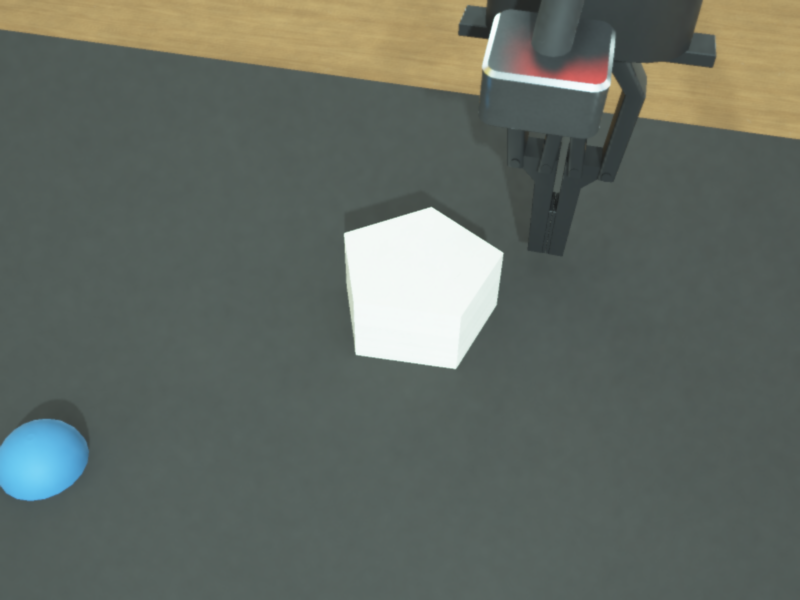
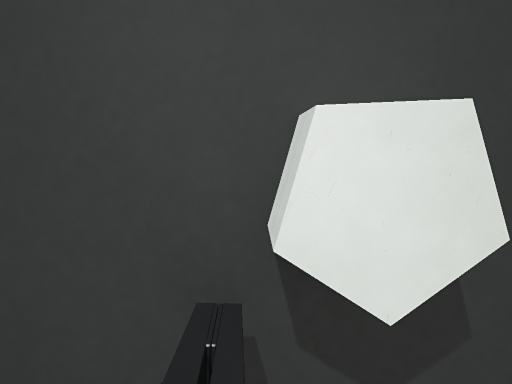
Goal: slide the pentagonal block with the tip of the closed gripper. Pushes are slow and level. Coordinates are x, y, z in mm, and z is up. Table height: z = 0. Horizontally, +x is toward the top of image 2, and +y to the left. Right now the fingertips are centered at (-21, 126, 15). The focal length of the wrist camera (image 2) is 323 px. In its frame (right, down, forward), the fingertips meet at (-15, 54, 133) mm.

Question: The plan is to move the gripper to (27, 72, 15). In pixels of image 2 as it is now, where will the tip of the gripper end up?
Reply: (354, 208)

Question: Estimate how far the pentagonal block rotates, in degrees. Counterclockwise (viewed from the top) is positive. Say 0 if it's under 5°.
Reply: 0
